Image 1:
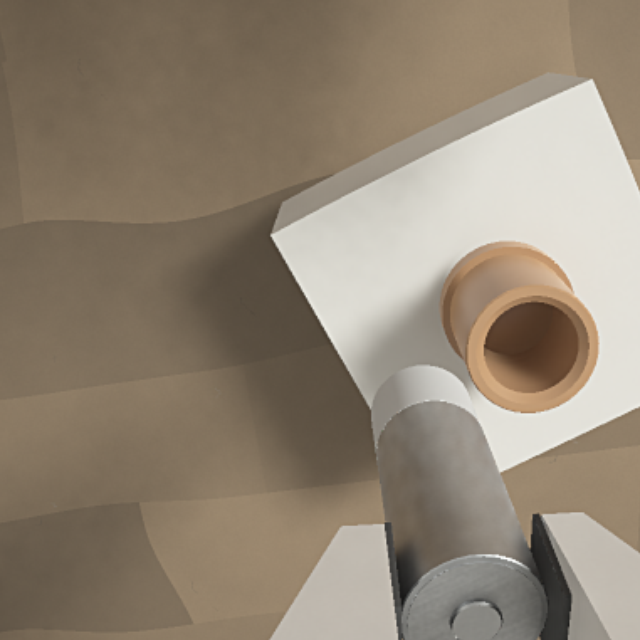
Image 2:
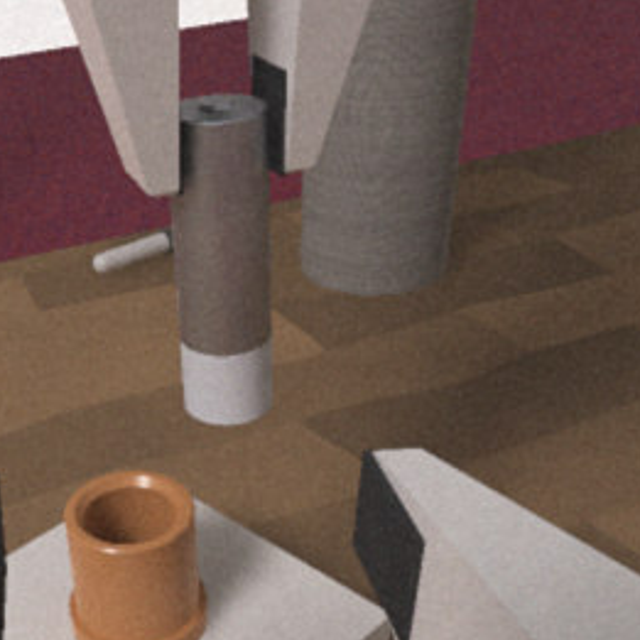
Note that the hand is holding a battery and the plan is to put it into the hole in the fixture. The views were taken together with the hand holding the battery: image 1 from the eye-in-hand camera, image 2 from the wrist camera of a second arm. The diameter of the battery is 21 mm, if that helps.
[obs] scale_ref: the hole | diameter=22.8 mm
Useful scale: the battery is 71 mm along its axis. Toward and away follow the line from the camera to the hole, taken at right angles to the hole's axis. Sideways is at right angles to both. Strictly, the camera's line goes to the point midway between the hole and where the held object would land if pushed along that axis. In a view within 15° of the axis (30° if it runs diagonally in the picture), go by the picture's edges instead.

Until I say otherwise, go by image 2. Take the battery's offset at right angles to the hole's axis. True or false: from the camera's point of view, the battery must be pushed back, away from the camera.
False
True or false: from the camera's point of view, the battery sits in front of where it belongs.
False
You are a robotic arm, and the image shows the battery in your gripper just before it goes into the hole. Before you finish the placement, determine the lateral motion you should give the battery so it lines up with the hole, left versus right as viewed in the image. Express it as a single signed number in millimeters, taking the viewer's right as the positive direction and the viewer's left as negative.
-25.3 mm
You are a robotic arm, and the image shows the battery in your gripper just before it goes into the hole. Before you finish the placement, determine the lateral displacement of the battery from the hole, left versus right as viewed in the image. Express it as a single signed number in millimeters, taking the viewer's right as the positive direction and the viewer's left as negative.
+25.3 mm
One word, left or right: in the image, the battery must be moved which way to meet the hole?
left
